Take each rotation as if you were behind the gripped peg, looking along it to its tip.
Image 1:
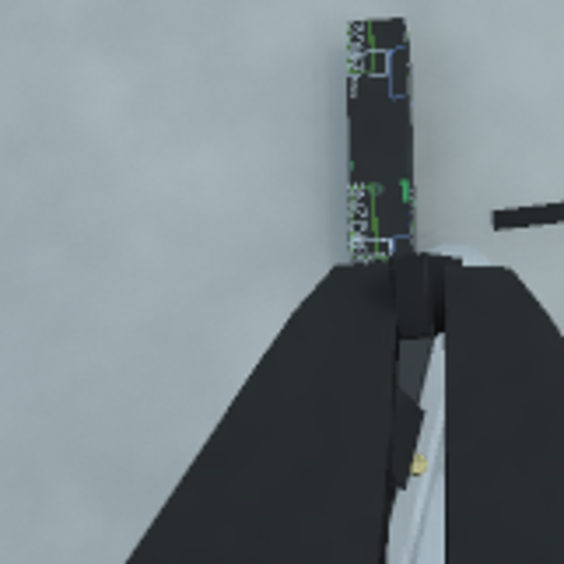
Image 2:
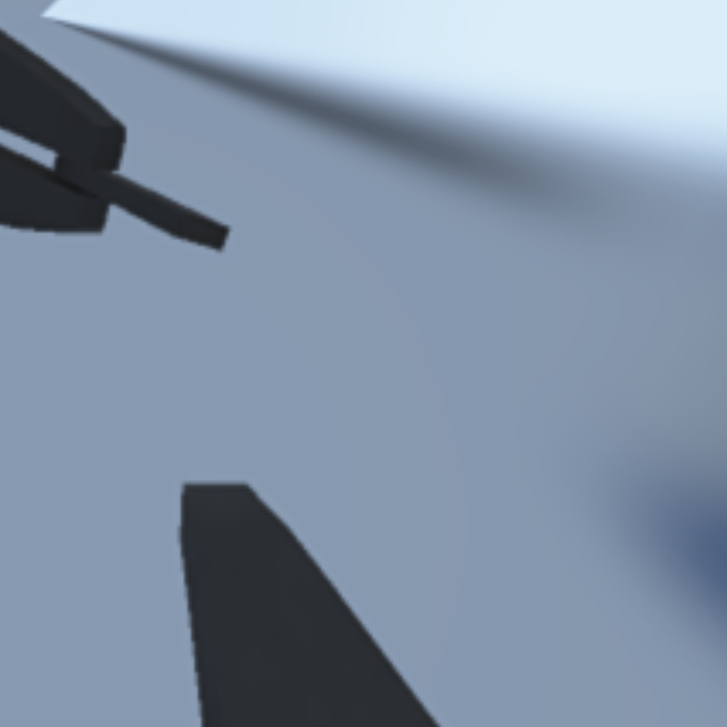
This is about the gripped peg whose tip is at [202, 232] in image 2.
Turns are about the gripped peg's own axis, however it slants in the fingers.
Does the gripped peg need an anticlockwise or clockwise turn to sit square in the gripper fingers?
clockwise
